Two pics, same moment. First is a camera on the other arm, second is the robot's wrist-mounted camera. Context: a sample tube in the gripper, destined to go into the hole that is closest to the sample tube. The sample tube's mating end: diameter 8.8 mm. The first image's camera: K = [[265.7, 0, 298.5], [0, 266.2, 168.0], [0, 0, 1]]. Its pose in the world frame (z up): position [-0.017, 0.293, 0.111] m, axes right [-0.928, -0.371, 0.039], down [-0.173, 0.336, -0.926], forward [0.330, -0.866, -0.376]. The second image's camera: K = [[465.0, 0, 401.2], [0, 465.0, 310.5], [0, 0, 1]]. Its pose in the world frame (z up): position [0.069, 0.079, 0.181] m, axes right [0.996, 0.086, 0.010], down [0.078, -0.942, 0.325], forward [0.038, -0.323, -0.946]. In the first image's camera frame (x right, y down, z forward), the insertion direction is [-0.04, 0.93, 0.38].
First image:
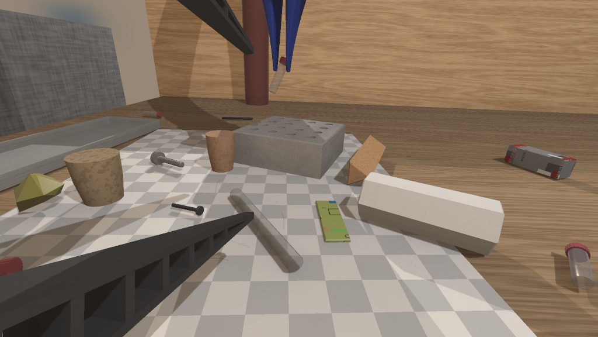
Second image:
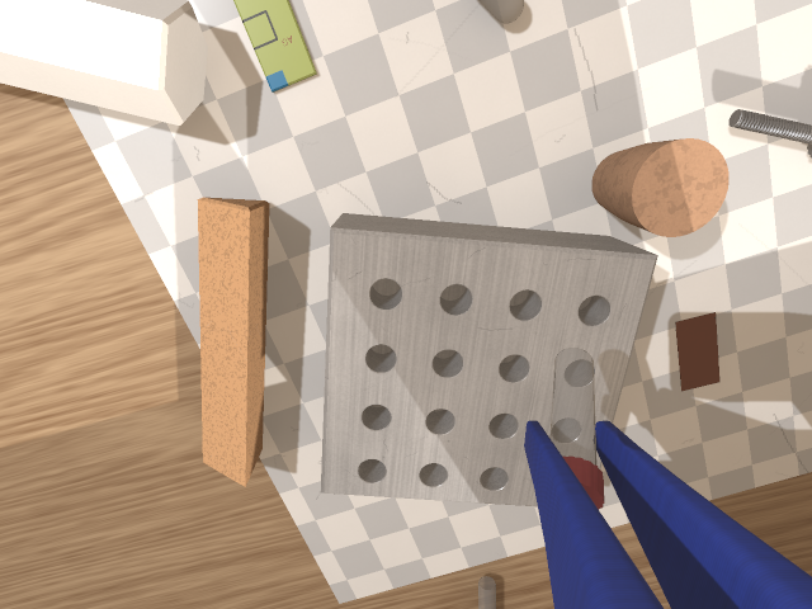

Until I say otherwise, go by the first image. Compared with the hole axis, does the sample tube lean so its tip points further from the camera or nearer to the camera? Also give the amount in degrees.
nearer, 13.5°

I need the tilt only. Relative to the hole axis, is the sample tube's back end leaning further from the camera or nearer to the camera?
further

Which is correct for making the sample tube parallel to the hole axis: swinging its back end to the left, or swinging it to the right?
left

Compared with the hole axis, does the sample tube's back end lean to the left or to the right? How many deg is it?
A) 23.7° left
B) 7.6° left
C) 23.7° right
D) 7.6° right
C

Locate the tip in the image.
(271, 92)

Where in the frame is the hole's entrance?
(272, 131)

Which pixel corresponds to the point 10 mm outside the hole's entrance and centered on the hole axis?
(272, 122)

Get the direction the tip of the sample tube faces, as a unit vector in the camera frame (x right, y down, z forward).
[-0.41, 0.91, 0.10]

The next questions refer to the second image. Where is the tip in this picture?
(573, 359)

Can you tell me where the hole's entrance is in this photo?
(525, 305)

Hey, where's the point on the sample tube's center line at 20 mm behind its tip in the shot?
(572, 426)

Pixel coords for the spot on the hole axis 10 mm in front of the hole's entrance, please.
(534, 316)

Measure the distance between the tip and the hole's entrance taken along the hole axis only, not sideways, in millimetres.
42 mm

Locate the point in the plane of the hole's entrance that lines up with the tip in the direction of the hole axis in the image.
(527, 304)

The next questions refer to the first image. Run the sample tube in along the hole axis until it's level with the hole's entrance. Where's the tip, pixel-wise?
(271, 131)

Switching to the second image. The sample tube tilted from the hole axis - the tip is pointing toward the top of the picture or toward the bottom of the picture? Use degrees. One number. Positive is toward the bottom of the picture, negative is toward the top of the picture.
-20.5

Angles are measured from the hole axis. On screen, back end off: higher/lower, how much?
Lower, 20.5°
